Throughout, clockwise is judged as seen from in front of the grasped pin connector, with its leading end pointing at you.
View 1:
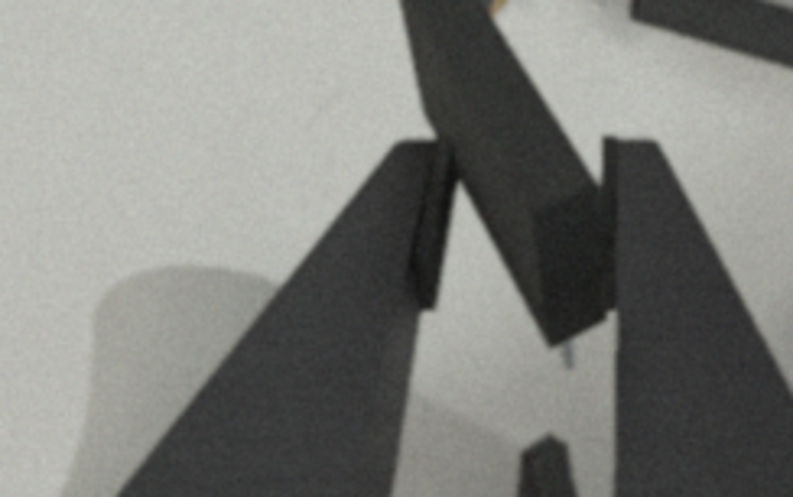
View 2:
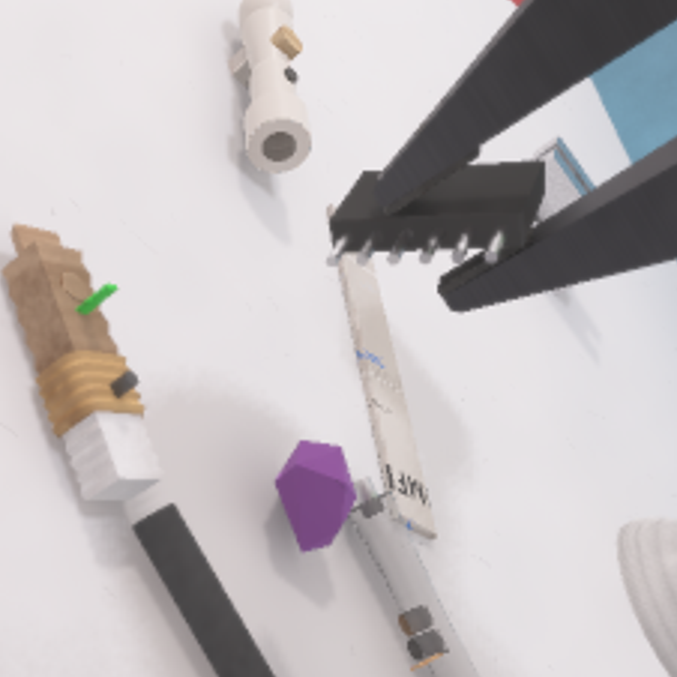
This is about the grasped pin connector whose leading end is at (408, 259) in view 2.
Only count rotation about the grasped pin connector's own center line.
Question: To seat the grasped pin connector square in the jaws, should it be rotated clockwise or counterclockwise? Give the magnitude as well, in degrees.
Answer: Counterclockwise, 28.5°

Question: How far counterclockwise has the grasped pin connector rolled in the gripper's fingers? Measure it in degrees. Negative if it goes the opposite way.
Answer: -28.5
